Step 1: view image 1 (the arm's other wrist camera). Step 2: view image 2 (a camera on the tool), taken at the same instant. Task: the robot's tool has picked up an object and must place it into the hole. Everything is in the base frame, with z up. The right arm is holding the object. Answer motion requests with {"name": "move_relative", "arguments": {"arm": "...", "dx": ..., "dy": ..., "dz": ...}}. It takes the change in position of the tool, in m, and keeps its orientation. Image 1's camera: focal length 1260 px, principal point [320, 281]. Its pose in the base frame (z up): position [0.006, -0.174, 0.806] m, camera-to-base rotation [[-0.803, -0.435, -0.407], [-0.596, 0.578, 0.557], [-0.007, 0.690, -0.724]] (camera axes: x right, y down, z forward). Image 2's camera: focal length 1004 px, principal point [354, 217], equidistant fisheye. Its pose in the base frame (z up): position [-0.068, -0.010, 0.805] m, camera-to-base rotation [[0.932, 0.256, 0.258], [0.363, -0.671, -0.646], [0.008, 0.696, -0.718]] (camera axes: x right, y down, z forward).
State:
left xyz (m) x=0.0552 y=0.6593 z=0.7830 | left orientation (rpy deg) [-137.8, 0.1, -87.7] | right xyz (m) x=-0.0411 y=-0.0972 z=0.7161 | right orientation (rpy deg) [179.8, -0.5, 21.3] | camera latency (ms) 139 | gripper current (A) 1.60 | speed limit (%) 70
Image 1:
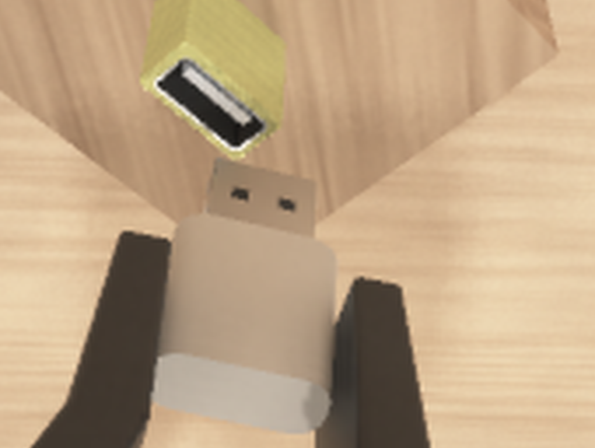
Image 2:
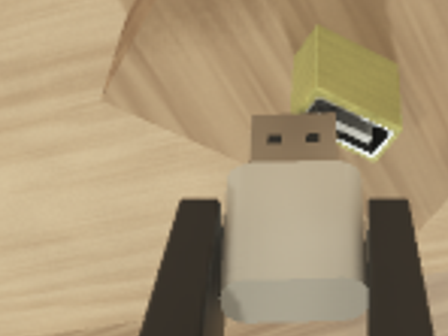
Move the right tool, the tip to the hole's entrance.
{"name": "move_relative", "arguments": {"arm": "right", "dx": 0.0087, "dy": -0.0020, "dz": -0.0056}}
